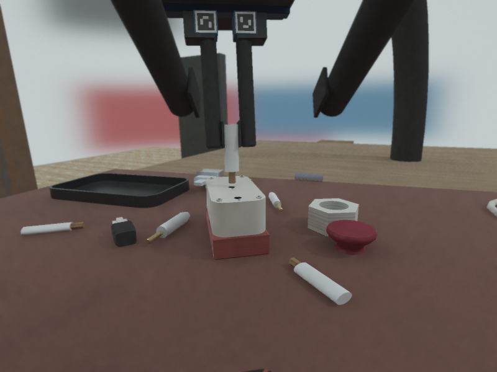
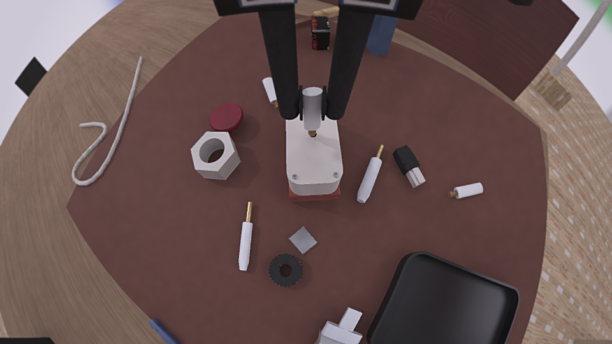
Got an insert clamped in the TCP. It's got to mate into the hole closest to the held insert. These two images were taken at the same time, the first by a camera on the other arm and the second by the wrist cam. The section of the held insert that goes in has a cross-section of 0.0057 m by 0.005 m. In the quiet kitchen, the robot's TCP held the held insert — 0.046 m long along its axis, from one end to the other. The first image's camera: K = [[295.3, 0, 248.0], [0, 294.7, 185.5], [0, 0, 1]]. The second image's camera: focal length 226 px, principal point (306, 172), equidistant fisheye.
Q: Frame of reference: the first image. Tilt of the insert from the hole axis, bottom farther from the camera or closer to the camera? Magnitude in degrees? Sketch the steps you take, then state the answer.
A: If it were straight, the insert would be seen about 76° from end-on
It's seen about 78° from end-on
Its back end leans 78 - 76 = 2° farther from the camera, so its bottom points closer to the camera
Answer: 2 degrees closer
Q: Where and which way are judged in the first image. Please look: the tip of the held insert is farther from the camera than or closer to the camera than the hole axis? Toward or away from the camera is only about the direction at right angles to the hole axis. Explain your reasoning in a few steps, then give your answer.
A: The first image: bottom at (232, 183), hole at (231, 187)
The second image: bottom at (312, 133), hole at (312, 134)
Let g be the gap along the axis, d the offset away from the first image's camera, and s the offset to the right in the first image
s ≈ 0.6 mm
In the first image it looks 3.3 mm out along the axis: 0.97 g + 0.26 d = 3.3
In the second image it looks 0.4 mm out along the axis: 0.54 g - 0.84 d + 0.04 s = 0.4
Solving: g = 3.0 mm, d = 1.5 mm
Answer: Farther
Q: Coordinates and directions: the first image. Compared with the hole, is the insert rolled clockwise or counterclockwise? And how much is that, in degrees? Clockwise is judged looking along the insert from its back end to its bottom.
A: Hard to tell from this view: somewhere between 7 degrees clockwise and 30 degrees counterclockwise. A closer look or another angle would help.
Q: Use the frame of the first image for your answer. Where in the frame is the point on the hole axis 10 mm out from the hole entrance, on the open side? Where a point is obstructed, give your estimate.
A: (231, 174)
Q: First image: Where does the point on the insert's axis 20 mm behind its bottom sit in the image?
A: (231, 158)
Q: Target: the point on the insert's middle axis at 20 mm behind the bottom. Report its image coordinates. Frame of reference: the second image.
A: (312, 118)
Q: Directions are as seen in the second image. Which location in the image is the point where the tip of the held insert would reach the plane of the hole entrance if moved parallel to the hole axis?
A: (312, 135)
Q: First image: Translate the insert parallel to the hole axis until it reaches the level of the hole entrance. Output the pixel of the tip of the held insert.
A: (232, 186)
